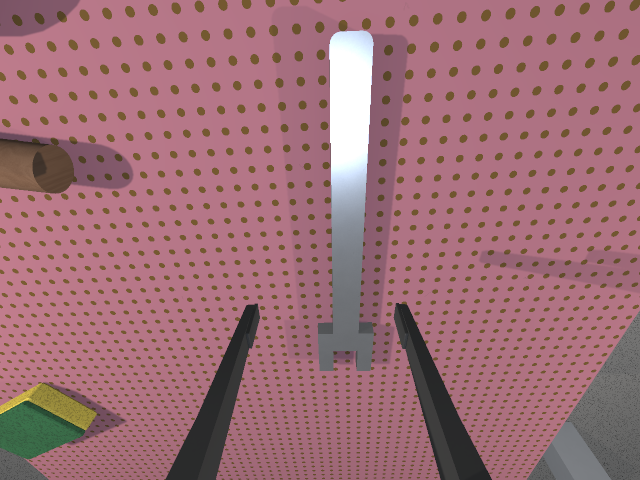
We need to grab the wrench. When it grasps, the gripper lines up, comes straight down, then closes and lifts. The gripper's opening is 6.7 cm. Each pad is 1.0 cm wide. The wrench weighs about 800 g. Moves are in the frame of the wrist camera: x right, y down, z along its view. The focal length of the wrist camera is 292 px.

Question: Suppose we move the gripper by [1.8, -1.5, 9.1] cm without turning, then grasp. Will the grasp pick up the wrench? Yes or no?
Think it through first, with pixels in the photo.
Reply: Open fingertips: [305, 264] and [388, 263]
Their height above the table: 0.8 cm
Way in: clear.
The fingers overlap it by 0.6 cm from their tips.
Width at the pads: 2.3 cm
Once gripped, the pads press on it head-on.
Weight: about 800 g
Center of mass: [346, 263], 0.1 cm horizontally from the middle of where it's gripped
The pads can hold that.
Answer: Yes
